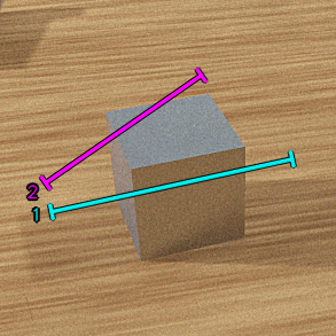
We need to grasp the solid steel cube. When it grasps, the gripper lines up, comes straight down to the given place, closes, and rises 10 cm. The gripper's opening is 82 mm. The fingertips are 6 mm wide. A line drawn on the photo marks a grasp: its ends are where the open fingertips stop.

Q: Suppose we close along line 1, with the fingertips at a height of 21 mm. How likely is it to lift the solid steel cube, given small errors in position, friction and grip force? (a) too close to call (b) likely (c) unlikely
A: b
